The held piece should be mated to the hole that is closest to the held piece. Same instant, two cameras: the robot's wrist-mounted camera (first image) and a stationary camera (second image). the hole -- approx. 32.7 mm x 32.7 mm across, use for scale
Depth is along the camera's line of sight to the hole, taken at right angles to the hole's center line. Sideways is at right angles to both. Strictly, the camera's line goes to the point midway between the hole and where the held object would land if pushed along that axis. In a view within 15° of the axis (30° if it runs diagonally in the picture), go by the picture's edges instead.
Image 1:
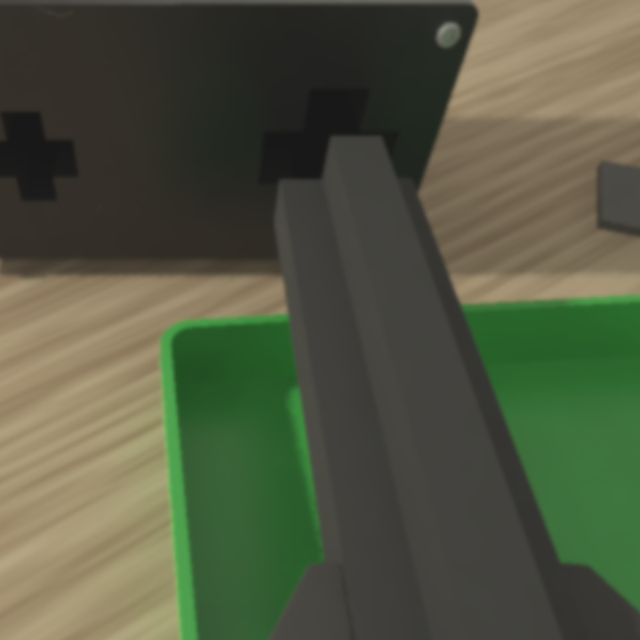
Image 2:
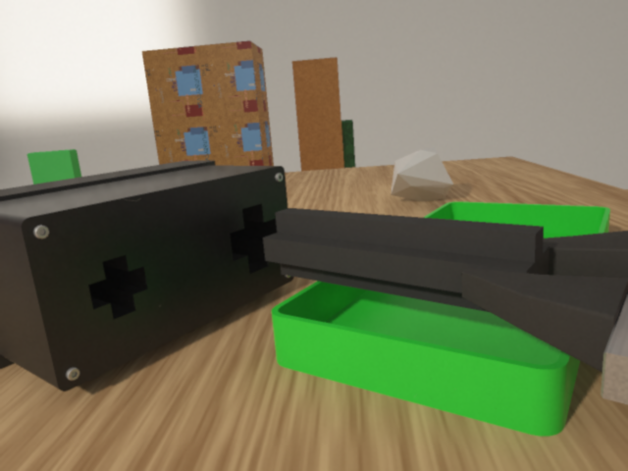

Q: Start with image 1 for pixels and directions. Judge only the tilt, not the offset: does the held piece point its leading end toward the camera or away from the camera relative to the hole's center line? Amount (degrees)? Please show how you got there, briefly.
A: Leading end at (341, 200)
50 mm back along its center line: (382, 360)
If it were straight, that would be at (381, 360)
The difference has a component of 0.3 px away from the camera
At about 3.54 px/mm, that's 0.3 / 3.54 = 0.1 mm
Its tail end leans asin(0.1 / 50) = 0° that way
Answer: 0 degrees
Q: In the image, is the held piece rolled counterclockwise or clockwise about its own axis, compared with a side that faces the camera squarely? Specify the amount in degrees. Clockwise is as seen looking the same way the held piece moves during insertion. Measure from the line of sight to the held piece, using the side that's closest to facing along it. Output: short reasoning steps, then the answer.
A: Across its leading end, its midline runs from (277, 201) to (405, 200)
Square to the camera, that would run from (279, 224) to (407, 175)
So it's rolled about 24° clockwise
Answer: 24 degrees clockwise
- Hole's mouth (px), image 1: (326, 158)
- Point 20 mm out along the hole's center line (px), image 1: (337, 205)
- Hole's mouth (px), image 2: (255, 238)
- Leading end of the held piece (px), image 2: (285, 240)
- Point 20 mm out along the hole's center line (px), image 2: (286, 242)
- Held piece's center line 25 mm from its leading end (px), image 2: (329, 246)
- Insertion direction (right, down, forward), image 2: [-0.79, -0.09, 0.60]
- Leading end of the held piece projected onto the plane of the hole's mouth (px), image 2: (256, 237)
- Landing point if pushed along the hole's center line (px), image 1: (329, 156)
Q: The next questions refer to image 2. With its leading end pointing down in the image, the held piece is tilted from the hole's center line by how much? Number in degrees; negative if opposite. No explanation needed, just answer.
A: 0
